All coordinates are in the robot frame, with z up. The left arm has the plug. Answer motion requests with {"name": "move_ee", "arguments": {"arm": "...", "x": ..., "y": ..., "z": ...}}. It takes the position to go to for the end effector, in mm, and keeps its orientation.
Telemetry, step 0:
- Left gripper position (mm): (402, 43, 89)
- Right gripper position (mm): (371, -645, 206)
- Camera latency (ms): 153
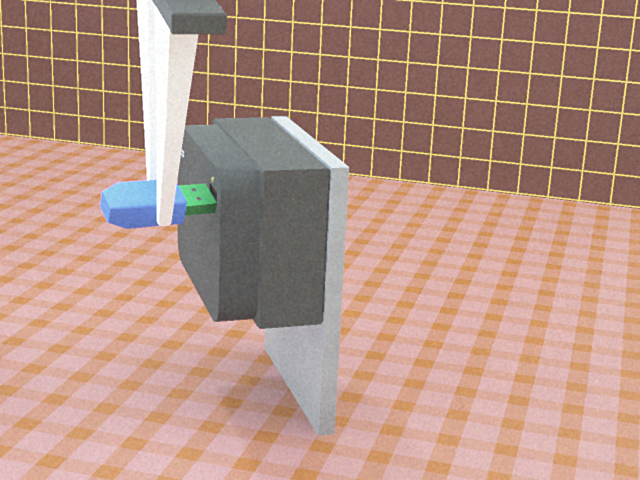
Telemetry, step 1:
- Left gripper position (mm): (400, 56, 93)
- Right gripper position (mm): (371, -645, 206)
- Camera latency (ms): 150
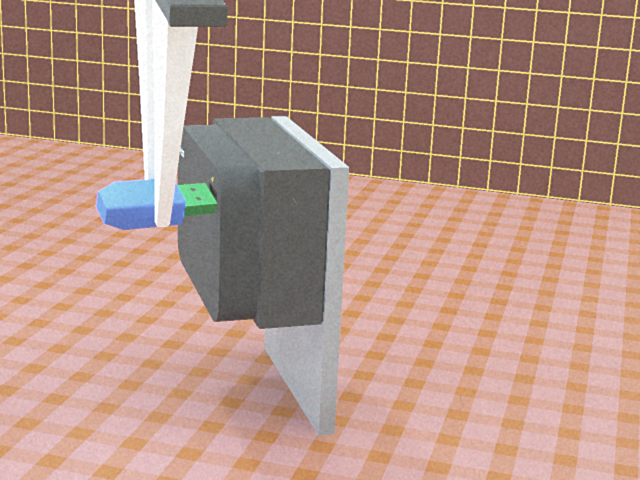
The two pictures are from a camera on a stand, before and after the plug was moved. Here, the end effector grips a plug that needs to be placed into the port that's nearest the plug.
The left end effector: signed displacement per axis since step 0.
(-2, 13, 4)
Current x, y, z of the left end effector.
(400, 56, 93)
